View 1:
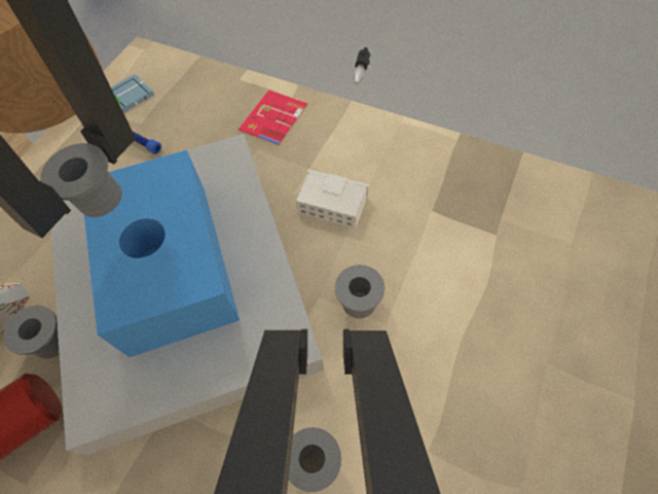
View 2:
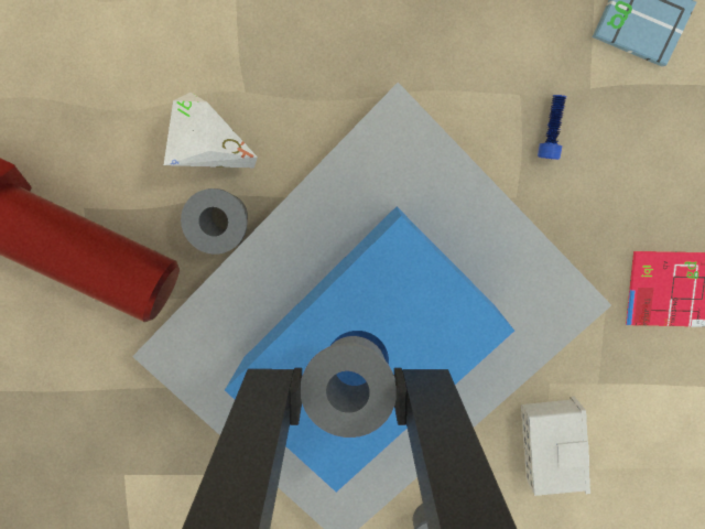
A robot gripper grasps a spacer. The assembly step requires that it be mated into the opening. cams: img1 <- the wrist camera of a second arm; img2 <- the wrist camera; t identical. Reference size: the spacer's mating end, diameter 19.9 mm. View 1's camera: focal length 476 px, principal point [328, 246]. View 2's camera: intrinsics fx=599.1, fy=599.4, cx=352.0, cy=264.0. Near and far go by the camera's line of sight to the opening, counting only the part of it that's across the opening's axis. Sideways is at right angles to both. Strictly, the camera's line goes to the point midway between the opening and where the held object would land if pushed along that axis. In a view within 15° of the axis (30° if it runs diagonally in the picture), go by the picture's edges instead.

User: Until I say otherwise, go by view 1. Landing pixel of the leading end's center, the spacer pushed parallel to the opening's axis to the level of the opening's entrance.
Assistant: [127, 232]
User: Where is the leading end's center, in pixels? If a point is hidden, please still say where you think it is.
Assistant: [100, 198]
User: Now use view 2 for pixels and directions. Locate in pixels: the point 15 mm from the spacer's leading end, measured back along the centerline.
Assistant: [349, 384]
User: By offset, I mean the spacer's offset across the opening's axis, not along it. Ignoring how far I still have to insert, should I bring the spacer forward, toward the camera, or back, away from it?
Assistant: I should bring it back.
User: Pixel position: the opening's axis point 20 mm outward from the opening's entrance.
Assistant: [356, 381]
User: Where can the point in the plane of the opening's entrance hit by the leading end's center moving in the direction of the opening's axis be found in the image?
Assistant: [355, 337]
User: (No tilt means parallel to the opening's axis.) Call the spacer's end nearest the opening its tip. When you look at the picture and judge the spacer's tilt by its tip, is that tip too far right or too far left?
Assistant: The tip is too far right.
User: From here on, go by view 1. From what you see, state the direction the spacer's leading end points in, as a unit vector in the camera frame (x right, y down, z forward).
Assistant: [0.09, 0.45, 0.89]
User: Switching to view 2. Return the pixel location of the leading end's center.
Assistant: [353, 367]
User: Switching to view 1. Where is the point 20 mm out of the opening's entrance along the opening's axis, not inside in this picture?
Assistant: [125, 215]
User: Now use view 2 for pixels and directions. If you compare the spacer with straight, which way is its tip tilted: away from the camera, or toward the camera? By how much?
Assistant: Away from the camera, 2 degrees
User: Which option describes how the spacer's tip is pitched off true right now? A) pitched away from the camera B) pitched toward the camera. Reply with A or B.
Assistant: A
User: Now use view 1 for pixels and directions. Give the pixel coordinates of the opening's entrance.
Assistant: [142, 237]
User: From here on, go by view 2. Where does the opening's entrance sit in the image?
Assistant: [357, 360]
